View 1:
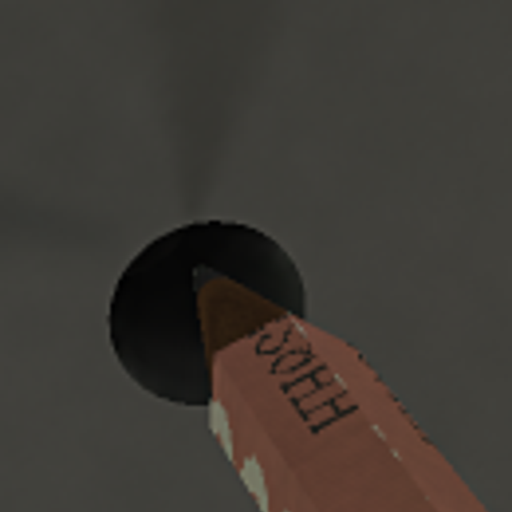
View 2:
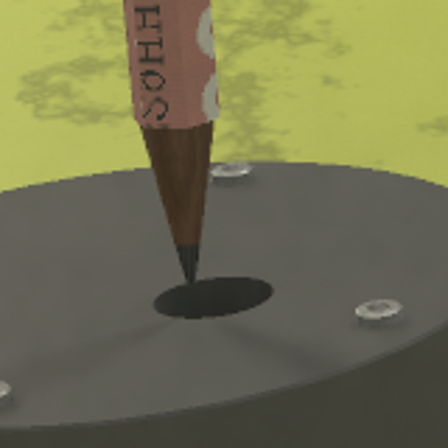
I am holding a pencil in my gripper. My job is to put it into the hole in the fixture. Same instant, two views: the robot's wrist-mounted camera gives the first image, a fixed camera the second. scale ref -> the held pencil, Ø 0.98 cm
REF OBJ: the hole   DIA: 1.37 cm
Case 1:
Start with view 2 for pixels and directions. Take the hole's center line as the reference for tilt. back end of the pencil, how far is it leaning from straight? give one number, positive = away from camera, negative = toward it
+2°

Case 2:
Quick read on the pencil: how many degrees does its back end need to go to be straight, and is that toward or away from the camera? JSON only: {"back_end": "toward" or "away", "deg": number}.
{"back_end": "toward", "deg": 2}

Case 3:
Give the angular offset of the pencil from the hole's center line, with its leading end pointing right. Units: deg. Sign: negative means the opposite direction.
-3

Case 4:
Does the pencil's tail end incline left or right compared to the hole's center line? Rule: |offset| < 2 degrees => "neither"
Right

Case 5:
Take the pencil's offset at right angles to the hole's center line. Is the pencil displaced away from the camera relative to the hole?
No
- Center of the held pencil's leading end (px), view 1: (200, 271)
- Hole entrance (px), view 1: (207, 314)
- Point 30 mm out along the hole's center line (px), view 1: (351, 493)
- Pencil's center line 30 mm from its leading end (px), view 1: (343, 474)
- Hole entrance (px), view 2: (213, 297)
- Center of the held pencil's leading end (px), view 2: (191, 282)
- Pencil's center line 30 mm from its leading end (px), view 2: (167, 13)
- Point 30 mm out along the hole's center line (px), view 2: (179, 35)
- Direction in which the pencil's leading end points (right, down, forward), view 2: [0.08, 0.91, 0.41]
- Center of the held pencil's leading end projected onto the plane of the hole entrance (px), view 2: (194, 312)
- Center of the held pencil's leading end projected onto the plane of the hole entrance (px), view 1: (186, 255)

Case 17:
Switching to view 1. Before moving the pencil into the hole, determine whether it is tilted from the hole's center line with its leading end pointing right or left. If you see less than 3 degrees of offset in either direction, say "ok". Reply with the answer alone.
ok
